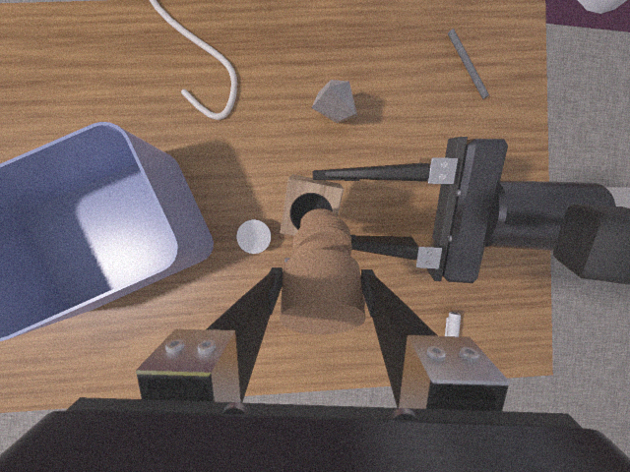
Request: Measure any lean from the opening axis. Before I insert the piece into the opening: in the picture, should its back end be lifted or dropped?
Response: Lifted

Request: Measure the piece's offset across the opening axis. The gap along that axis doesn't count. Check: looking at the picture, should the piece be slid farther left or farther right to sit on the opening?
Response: Farther left

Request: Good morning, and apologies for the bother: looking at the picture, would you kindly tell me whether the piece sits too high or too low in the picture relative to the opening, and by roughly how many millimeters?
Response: Too low, by 4 mm
